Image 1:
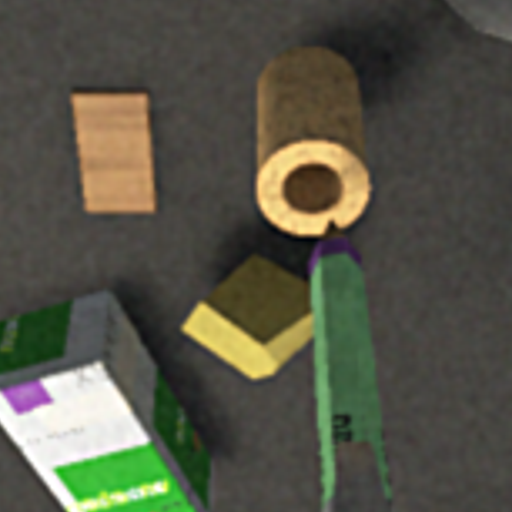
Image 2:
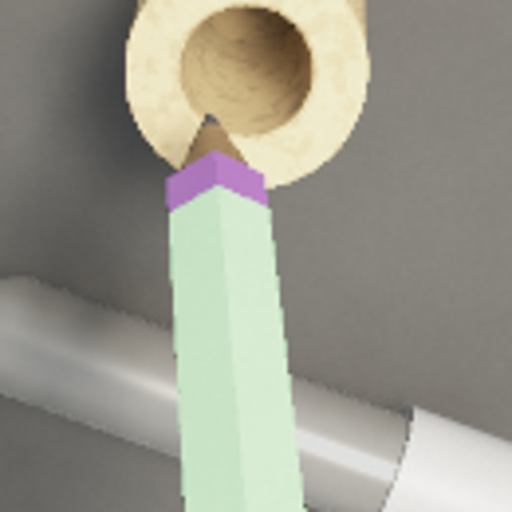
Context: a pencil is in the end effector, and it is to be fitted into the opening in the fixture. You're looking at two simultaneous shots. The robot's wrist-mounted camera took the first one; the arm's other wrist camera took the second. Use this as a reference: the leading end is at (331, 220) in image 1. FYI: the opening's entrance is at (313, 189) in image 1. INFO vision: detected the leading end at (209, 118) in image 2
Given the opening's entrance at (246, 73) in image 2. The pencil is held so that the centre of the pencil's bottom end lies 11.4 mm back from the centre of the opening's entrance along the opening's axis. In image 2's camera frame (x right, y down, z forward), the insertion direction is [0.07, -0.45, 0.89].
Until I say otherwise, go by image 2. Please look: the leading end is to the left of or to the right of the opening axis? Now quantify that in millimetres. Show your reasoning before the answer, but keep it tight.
Leading end at (209, 118), opening at (246, 73)
Gap along the axis ≈ 11.4 mm
Pushed straight in, it lands at (213, 86)
Its miss has a component of 31.1 px to the left
Scale that way ≈ 9.83 px/mm
Offset = 31.1 / 9.83 = 3.2 mm
=> 3.2 mm left
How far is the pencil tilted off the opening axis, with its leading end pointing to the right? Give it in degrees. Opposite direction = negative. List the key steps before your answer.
Leading end at (209, 118)
50 mm back along its center line: (232, 387)
If it were straight, that would be at (187, 294)
The difference has a component of 55.3 px to the right
At about 12.19 px/mm, that's 55.3 / 12.19 = 4.5 mm
Its tail end leans asin(4.5 / 50) = 5° that way, so its leading end points to the left
=> -5
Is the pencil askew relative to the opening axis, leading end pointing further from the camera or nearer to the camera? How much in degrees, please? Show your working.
Leading end at (209, 118)
50 mm back along its center line: (232, 387)
If it were straight, that would be at (187, 294)
The difference has a component of 92.2 px further from the camera
At about 11.42 px/mm, that's 92.2 / 11.42 = 8.1 mm
Its tail end leans asin(8.1 / 50) = 9° that way, so its leading end points nearer to the camera
=> 9 deg nearer
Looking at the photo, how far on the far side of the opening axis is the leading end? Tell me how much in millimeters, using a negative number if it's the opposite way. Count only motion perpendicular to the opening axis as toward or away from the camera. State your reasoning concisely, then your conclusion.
Image 2: leading end at (209, 118), opening at (246, 73)
Image 1: leading end at (331, 220), opening at (313, 189)
Let g be the gap along the axis, d the offset away from image 2's camera, and s the offset to the right in image 2
s ≈ -3.2 mm
In image 2 it looks 4.6 mm out along the axis: 0.27 g + 0.96 d + 0.02 s = 4.6
In image 1 it looks 6.7 mm out along the axis: 0.58 g - 0.7 d - 0.42 s = 6.7
Solving: g = 11.3 mm, d = 1.7 mm
=> 1.7
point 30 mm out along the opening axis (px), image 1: (317, 276)
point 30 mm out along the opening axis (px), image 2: (238, 161)
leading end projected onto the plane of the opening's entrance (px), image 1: (329, 189)
